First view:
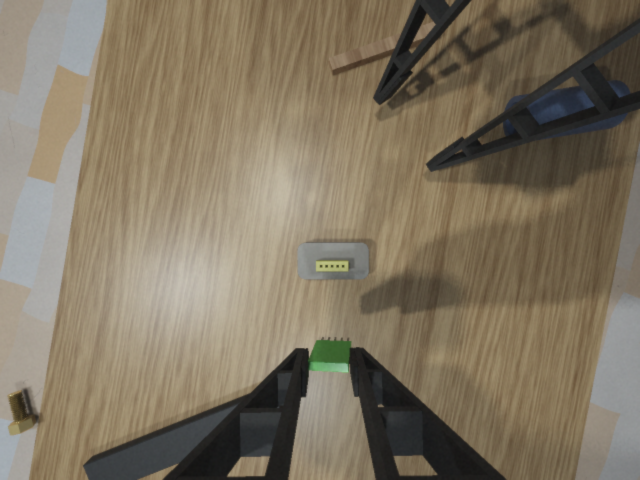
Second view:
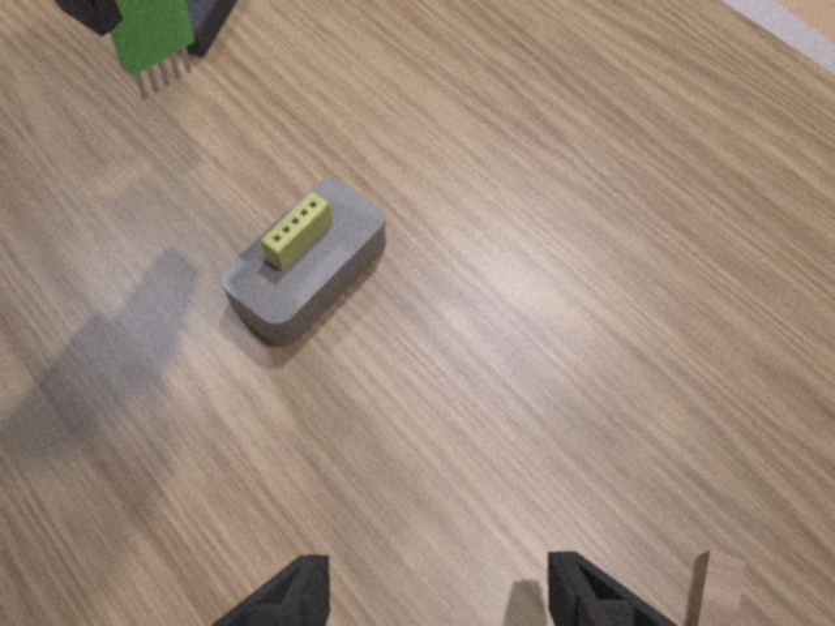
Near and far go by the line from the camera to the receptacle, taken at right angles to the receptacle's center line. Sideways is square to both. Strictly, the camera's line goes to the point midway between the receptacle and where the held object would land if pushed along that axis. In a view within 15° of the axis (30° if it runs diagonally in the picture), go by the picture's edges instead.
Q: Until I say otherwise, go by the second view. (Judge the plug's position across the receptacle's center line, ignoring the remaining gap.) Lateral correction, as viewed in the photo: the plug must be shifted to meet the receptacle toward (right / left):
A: Right
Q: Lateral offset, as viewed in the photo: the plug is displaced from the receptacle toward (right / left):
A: Left
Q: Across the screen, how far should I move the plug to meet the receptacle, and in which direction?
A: 20.2 mm to the right
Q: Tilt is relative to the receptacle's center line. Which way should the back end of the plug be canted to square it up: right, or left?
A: It should be canted left.
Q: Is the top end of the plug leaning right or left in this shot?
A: Right.
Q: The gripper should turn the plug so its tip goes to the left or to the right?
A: So the tip goes to the right.
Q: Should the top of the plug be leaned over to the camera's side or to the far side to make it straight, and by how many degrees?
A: To the camera's side, 8.2 degrees.
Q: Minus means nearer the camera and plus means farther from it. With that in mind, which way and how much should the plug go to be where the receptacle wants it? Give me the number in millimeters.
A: -31.2 mm
